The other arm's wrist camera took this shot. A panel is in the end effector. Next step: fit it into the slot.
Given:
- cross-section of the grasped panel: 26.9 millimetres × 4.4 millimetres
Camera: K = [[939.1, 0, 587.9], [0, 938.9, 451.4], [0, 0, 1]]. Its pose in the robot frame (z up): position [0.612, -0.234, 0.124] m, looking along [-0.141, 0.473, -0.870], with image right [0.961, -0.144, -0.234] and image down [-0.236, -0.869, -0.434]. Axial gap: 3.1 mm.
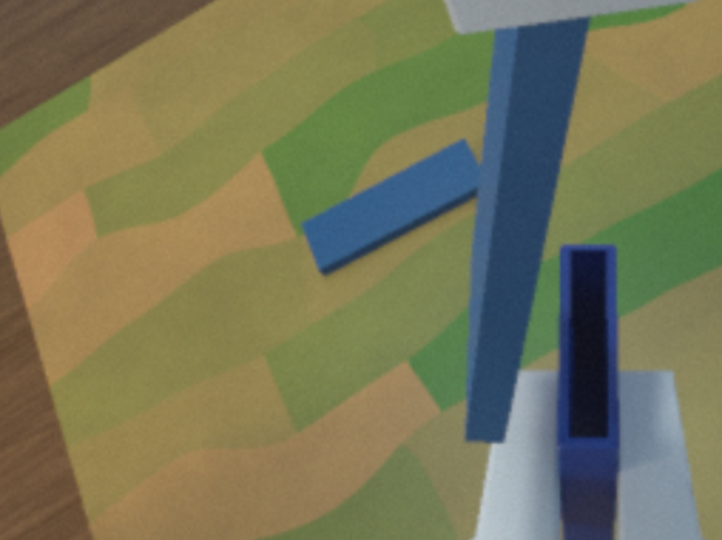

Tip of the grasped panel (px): (486, 345)
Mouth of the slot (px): (588, 339)
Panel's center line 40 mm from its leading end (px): (528, 57)
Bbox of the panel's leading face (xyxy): [464, 256, 506, 444]
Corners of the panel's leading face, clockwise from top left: (471, 256), (506, 259), (504, 444), (464, 442)
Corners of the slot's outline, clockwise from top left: (569, 250), (606, 250), (608, 438), (567, 438)
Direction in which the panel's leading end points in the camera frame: [-0.18, 0.49, 0.85]
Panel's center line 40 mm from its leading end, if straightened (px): (438, 71)
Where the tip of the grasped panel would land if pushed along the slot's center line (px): (489, 359)
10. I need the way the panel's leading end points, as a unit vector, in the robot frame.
[-0.41, 0.00, -0.91]
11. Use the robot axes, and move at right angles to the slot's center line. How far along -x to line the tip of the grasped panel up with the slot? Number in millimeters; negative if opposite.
-12.0
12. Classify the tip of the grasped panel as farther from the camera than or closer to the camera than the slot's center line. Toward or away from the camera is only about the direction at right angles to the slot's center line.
Closer
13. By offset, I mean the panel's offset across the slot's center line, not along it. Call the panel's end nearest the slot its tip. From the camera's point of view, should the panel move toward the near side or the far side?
Toward the far side.
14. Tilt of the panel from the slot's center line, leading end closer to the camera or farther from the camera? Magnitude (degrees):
Closer, 2 deg
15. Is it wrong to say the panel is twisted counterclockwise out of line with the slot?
No
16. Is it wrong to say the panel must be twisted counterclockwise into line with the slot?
Yes
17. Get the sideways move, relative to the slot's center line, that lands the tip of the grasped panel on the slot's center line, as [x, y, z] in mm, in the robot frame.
[12.0, 1.1, -2.8]
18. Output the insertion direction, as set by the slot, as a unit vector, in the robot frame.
[-0.23, 0.04, -0.97]
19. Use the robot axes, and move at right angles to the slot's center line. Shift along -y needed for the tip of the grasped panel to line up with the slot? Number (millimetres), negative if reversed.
-1.1
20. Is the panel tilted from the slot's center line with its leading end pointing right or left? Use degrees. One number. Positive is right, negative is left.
-10
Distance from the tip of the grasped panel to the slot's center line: 12.3 mm
